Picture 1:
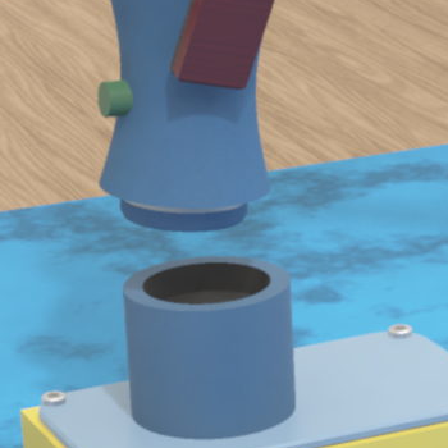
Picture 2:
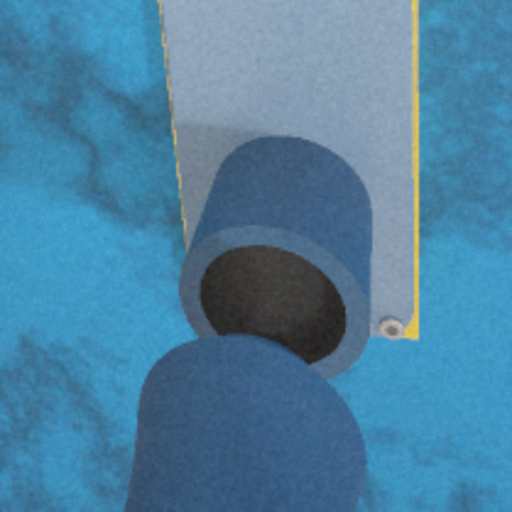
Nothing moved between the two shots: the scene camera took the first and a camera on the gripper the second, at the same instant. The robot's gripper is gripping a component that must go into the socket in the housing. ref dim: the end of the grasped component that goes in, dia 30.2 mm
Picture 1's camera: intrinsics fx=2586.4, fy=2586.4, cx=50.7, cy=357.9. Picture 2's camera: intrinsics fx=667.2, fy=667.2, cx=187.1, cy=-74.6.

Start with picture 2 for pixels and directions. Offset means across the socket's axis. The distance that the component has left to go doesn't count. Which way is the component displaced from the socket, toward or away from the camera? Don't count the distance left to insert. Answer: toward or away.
away

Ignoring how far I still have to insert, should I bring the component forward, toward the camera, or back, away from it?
I should bring it forward.

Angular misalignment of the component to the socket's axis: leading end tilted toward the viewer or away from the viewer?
away

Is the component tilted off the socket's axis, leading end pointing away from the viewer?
yes
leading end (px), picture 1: (183, 214)
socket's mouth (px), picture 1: (206, 282)
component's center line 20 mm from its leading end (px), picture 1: (186, 132)
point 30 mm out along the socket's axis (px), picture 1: (199, 162)
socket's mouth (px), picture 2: (270, 307)
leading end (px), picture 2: (254, 402)
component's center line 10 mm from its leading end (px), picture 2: (244, 452)
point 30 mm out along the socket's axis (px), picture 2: (243, 451)
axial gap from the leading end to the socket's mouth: 17.6 mm
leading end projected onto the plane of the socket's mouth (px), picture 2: (268, 324)
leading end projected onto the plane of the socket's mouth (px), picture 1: (187, 285)

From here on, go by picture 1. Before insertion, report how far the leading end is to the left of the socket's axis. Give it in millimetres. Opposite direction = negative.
4.5

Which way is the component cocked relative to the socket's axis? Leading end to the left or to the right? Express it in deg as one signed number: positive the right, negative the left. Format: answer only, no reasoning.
-5

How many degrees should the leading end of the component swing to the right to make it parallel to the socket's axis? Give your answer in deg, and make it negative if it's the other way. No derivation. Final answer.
5
